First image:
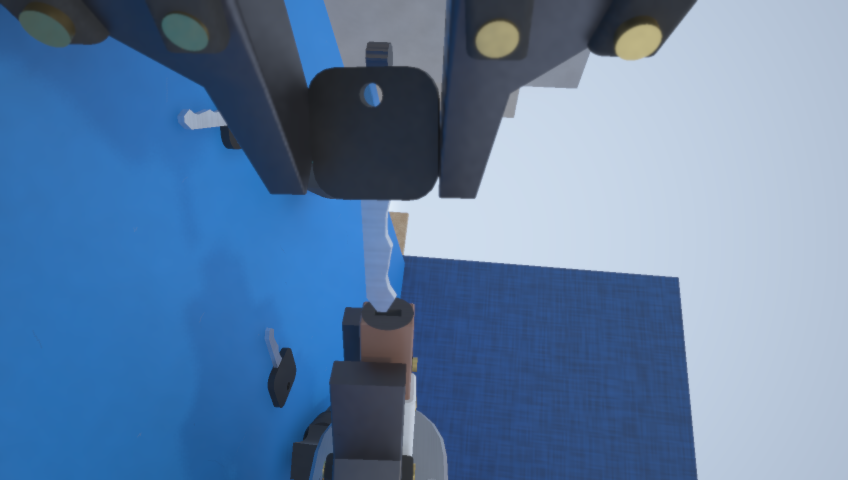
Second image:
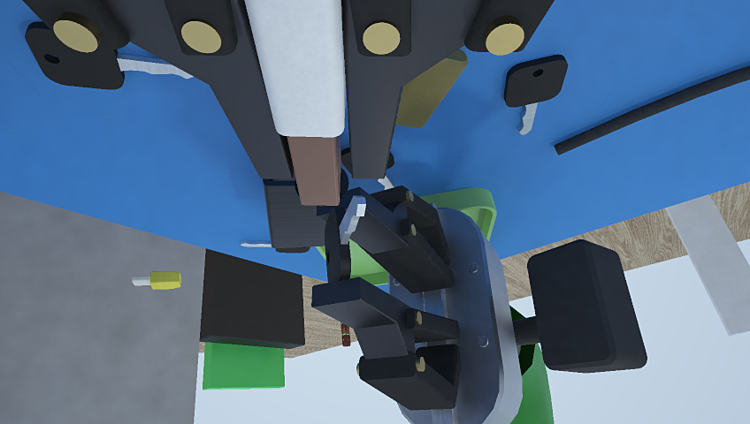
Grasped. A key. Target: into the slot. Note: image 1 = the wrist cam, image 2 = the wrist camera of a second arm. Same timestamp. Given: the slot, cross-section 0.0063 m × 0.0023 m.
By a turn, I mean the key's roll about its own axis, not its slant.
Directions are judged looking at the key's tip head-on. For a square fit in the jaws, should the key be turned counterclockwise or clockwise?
clockwise
